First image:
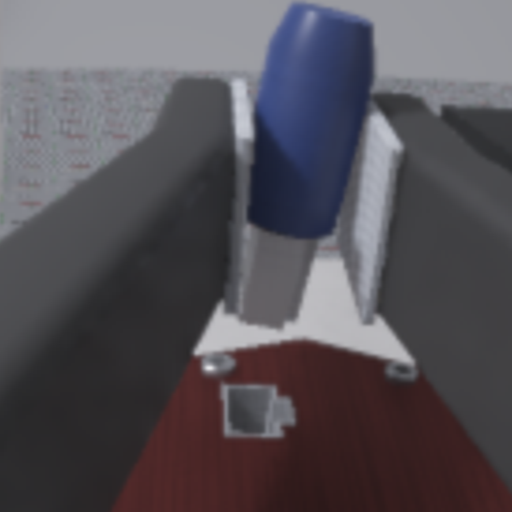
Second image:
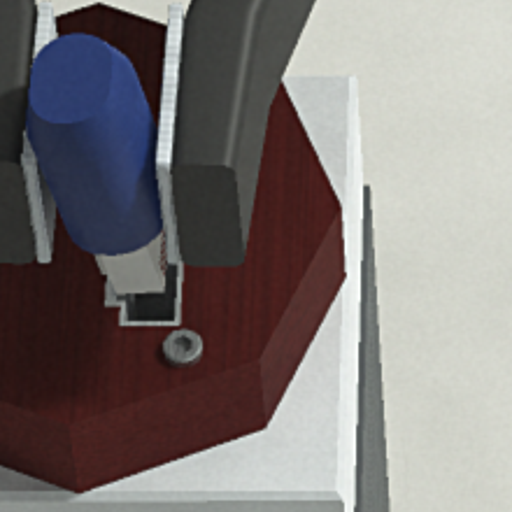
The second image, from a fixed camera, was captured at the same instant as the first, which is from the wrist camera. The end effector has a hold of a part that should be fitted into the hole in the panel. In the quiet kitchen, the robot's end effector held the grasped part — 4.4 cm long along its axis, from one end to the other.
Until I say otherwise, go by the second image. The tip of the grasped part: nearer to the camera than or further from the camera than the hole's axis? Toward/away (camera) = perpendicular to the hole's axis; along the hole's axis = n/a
Nearer

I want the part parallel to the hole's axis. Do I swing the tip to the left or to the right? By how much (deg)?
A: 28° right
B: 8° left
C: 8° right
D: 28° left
B

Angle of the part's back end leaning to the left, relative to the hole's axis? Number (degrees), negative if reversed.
+8

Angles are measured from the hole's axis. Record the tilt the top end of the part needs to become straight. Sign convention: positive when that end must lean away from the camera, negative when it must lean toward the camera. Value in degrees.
2°

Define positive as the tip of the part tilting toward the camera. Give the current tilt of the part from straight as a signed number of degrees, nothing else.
-2
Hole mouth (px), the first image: (251, 409)
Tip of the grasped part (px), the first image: (258, 309)
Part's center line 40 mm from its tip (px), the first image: (324, 43)
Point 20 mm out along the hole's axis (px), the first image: (265, 292)
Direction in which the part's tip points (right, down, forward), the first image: [-0.19, 0.92, 0.35]
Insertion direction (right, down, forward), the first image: [-0.05, 0.91, 0.40]
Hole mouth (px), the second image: (152, 285)
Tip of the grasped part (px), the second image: (143, 257)
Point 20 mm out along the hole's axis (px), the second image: (141, 202)
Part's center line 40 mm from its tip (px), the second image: (78, 96)
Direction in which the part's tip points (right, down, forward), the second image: [0.15, 0.58, 0.80]
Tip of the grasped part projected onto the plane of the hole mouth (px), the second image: (150, 316)
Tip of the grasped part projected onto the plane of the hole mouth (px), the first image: (248, 391)

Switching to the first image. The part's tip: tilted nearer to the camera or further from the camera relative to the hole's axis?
Nearer

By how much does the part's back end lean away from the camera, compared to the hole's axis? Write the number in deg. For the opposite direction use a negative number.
+4
